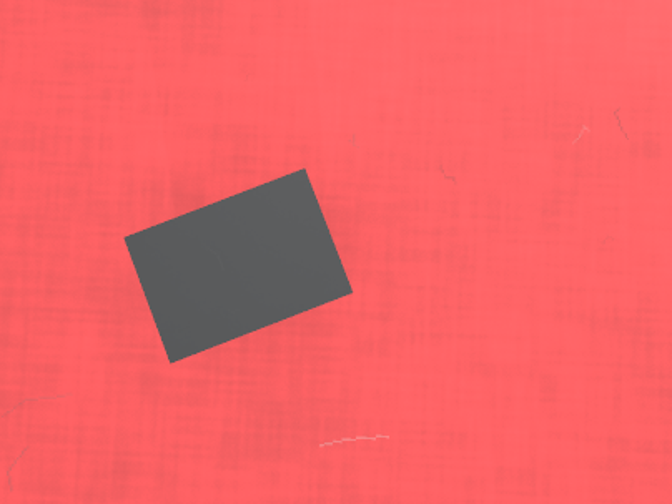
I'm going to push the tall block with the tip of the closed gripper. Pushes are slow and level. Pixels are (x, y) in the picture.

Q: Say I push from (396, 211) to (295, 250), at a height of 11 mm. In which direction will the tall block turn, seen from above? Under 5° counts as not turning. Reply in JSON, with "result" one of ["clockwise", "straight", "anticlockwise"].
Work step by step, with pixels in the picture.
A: In the picture, it goes mostly left.
The center of mass is at (250, 265). Projected to the push's height, it's at (256, 265).
The push's line passes through the center of mass.
Pushing left, through the center of mass, slides it with almost no turn.
Answer: {"result": "straight"}
